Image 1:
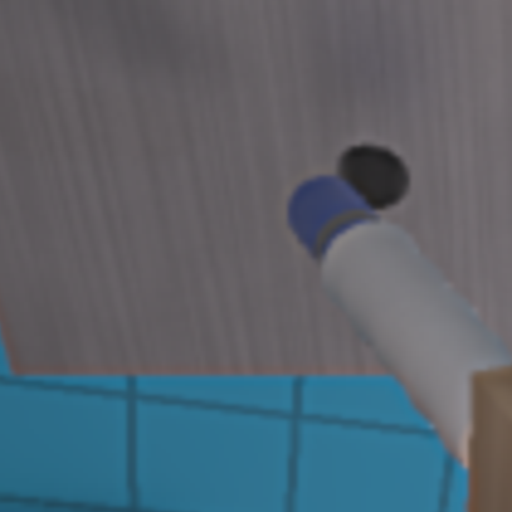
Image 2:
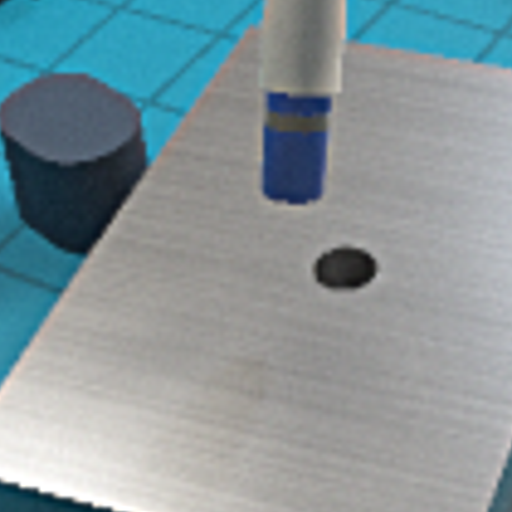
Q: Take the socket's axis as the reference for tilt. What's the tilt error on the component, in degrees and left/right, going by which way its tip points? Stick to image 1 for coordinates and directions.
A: 25° left

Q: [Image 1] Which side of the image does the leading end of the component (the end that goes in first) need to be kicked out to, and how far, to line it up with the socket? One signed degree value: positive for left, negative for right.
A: -25°

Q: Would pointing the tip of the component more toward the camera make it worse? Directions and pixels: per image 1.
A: No

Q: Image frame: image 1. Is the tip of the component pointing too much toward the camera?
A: No

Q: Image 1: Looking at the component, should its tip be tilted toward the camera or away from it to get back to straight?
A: toward

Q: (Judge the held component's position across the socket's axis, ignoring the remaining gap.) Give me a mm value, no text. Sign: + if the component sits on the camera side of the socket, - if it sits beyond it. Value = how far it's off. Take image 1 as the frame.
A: 4.0

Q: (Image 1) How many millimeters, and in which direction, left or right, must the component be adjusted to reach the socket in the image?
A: 5.0 mm, right

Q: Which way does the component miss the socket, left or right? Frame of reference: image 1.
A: left

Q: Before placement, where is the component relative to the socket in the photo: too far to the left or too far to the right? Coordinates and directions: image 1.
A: It's too far to the left.
